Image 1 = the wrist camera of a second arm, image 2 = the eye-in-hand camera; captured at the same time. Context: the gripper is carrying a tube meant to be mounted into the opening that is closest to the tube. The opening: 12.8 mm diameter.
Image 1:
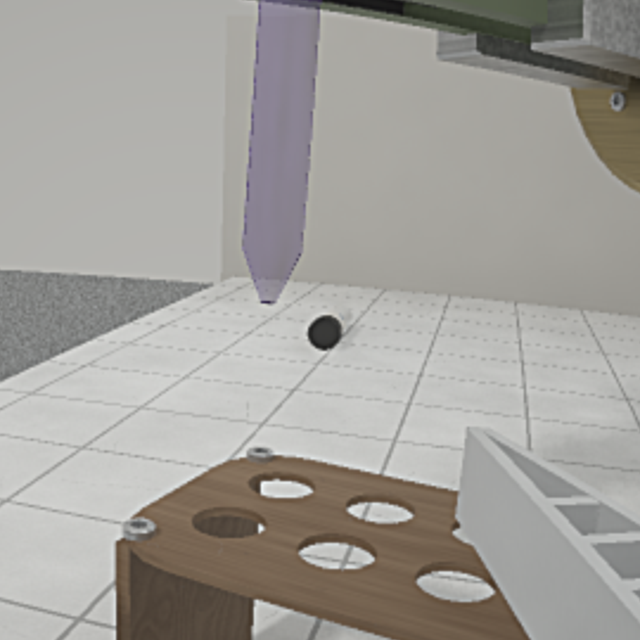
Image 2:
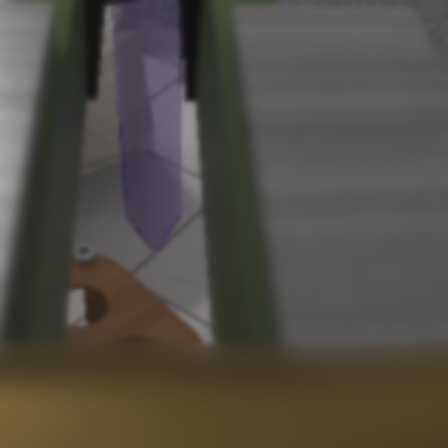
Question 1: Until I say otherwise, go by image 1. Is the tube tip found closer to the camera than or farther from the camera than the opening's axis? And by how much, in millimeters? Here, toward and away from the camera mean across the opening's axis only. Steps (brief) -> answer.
Image 1: tip at x=267, y=302, opening at x=281, y=484
Image 2: tip at x=154, y=244, opening at x=136, y=358
Let g be the gap along the axis, d the offset away from image 1's camera, and s the offset to the right in image 1
s ≈ -4.2 mm
In image 1 it looks 32.6 mm out along the axis: 0.93 g + 0.38 d + 0.01 s = 32.6
In image 2 it looks 4.0 mm across the axis (right is positive): 0.9 d - 0.43 s = 4.0
Solving: g = 34.1 mm, d = 2.4 mm
Answer: 2.4 mm farther
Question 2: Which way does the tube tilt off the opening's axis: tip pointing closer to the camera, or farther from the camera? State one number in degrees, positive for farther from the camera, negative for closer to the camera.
1
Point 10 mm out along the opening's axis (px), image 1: x=284, y=434
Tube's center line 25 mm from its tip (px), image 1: x=278, y=164
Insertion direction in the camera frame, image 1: [-0.02, 0.96, 0.28]
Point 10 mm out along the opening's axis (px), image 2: x=135, y=331
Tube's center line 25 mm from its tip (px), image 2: x=151, y=150
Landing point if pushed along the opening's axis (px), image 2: x=153, y=348
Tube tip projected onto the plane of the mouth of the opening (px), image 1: x=260, y=478
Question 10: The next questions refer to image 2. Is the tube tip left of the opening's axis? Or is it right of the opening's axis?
Right
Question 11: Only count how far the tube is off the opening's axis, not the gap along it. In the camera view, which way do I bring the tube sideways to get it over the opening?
To the left
